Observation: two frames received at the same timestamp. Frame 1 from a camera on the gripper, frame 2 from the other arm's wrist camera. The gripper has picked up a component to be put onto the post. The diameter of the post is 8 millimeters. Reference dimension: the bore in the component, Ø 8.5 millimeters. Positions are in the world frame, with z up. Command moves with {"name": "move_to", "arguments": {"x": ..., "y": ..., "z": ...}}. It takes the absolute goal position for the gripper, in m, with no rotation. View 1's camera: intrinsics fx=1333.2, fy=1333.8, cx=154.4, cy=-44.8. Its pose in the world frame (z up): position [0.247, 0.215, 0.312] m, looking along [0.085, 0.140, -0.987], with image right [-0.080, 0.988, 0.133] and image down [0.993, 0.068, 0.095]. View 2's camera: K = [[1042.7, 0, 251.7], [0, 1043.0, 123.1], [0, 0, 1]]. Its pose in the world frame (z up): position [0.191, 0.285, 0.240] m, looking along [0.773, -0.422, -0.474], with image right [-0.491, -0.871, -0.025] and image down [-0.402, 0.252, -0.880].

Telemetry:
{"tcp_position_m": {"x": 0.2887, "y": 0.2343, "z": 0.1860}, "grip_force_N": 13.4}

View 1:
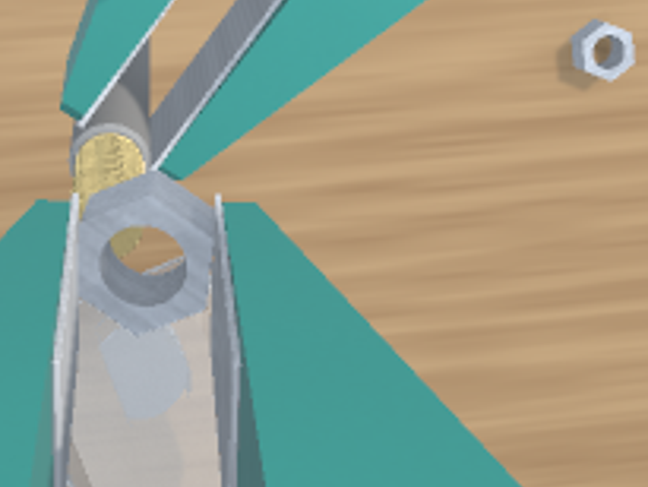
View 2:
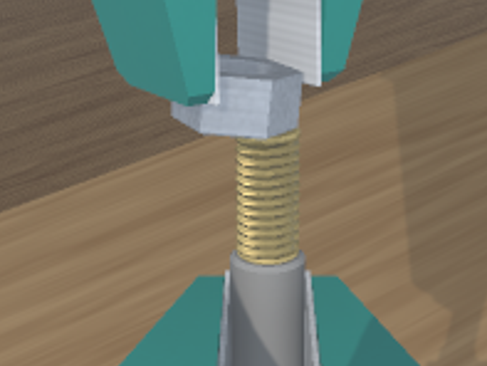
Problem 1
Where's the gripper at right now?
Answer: {"x": 0.2887, "y": 0.2343, "z": 0.1860}
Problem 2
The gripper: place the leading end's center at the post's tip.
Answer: {"name": "move_to", "arguments": {"x": 0.2885, "y": 0.2299, "z": 0.1842}}
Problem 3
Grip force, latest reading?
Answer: 13.4 N
